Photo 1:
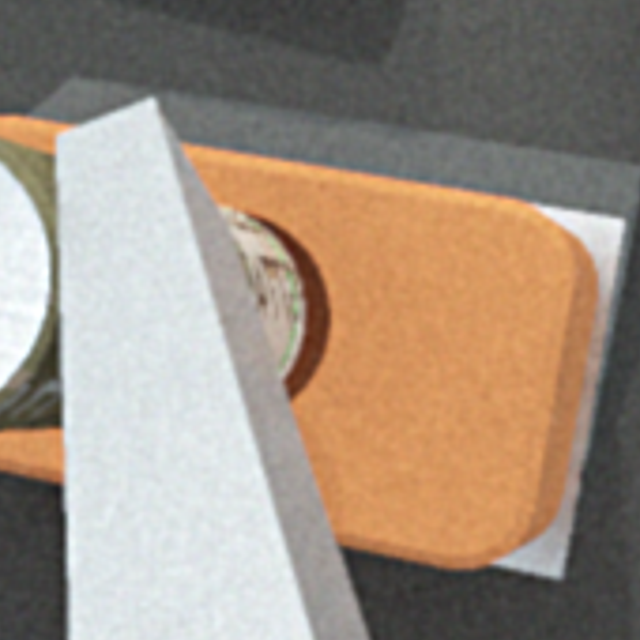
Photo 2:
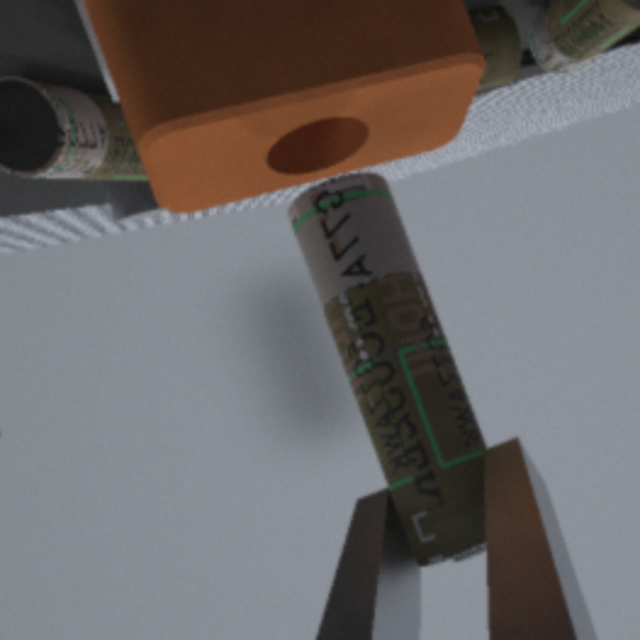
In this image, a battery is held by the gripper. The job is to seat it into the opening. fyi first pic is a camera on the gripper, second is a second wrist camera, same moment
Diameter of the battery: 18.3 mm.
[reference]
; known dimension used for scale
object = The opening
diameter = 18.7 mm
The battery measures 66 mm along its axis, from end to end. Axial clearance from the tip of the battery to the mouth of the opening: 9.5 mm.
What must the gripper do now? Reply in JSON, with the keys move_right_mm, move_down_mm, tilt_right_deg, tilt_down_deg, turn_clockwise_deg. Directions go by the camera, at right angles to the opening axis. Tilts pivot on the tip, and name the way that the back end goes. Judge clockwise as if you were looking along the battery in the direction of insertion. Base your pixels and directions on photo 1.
{"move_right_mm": 0.0, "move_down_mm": 0.0, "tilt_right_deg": 0, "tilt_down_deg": 0, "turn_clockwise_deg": 0}
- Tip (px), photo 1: (198, 313)
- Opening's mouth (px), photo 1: (225, 317)
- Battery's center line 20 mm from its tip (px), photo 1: (131, 304)
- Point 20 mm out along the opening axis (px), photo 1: (165, 310)
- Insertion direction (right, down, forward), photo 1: [0.31, 0.10, 0.95]
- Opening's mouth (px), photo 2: (318, 147)
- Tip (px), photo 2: (337, 197)
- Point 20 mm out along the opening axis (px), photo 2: (358, 253)
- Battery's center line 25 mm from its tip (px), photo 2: (387, 331)
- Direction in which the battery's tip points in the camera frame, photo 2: [-0.35, -0.94, 0.03]
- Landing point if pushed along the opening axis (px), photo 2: (318, 147)
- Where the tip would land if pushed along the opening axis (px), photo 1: (225, 317)
